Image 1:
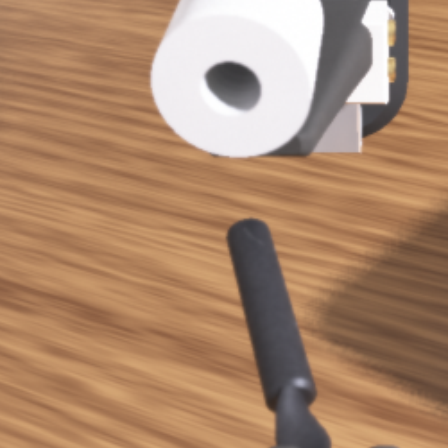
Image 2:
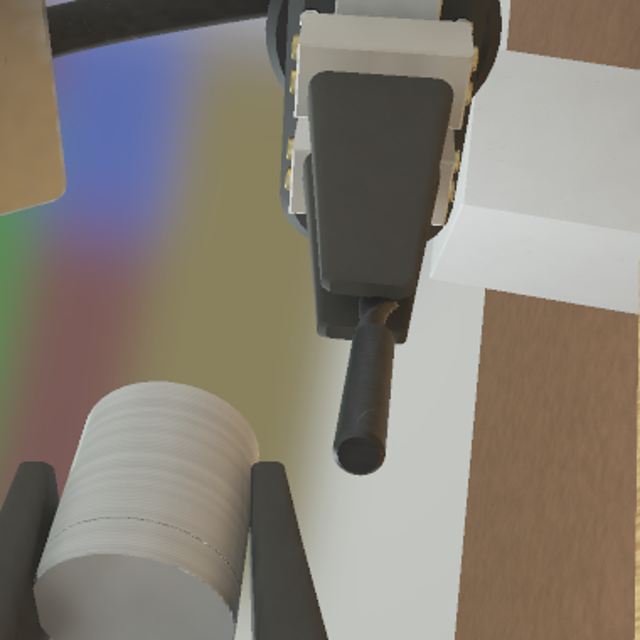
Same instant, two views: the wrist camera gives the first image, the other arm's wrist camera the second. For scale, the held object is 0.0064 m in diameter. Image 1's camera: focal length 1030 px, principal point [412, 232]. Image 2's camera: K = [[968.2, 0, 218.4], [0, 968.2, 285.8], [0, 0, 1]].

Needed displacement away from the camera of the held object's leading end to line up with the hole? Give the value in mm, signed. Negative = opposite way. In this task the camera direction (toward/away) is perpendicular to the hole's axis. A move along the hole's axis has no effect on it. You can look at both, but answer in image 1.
-22
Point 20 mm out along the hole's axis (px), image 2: [195, 339]
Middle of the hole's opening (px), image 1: [231, 88]
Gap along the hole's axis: 2 mm
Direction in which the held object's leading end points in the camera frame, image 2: [-0.20, 0.36, -0.91]
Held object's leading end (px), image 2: [358, 455]
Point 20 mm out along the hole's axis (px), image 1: [209, 165]
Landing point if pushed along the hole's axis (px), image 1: [248, 226]
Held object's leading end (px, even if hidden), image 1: [247, 232]
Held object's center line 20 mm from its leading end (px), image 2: [368, 380]
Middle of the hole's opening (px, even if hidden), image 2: [171, 445]
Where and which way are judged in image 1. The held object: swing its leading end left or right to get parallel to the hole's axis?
Right
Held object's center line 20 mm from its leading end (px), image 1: [272, 325]
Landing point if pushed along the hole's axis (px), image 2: [358, 465]
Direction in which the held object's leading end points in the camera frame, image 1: [-0.28, -0.61, 0.74]
